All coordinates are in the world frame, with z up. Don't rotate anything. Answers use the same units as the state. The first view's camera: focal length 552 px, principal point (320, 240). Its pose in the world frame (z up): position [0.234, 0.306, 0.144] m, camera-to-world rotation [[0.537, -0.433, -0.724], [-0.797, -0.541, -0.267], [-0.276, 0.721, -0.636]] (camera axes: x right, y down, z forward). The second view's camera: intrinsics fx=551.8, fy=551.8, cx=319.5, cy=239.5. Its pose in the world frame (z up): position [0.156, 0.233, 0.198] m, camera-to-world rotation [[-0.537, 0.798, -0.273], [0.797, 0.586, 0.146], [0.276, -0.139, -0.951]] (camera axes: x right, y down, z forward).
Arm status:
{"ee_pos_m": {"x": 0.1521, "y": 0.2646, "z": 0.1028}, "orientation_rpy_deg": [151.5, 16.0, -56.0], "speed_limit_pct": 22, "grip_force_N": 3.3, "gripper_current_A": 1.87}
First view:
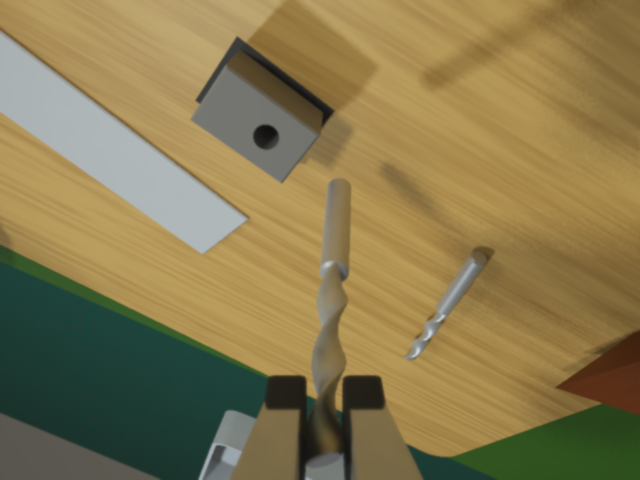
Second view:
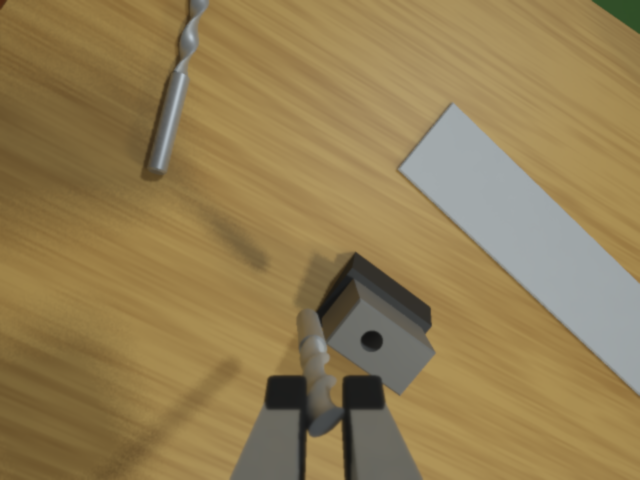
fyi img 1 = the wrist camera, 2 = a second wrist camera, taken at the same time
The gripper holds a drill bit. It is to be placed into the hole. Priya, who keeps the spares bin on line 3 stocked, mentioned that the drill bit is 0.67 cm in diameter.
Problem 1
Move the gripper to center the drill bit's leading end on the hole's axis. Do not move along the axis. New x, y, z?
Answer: {"x": 0.1487, "y": 0.2881, "z": 0.1044}
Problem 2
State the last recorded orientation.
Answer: [151.5, 16.0, -56.0]
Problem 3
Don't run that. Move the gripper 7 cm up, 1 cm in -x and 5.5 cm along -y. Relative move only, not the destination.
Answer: {"x": -0.0100, "y": -0.0550, "z": 0.0700}
